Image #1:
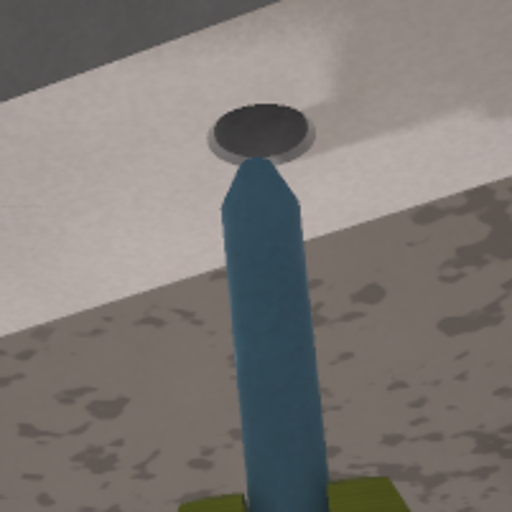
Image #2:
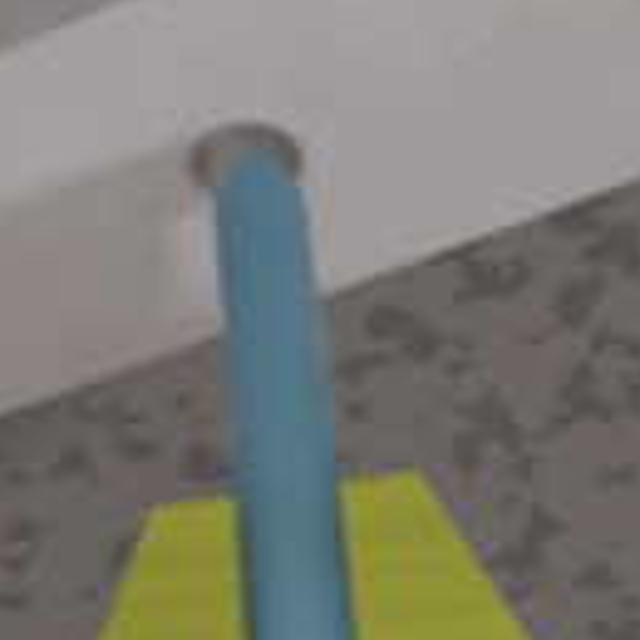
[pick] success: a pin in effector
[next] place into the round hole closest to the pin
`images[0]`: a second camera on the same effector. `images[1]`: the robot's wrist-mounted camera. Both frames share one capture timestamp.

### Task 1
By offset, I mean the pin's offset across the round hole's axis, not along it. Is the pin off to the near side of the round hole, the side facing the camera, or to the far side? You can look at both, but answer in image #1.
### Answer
far

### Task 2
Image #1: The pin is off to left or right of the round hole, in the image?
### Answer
Left

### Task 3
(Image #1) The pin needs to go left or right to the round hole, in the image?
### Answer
Right
